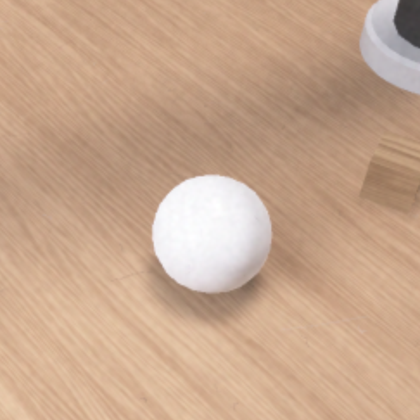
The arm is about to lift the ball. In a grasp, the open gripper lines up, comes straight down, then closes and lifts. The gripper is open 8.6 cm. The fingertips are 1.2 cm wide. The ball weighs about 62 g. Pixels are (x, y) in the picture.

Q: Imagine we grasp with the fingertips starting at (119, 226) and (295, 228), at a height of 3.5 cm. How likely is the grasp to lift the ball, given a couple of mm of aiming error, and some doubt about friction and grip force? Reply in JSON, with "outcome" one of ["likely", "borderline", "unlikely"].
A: {"outcome": "likely"}
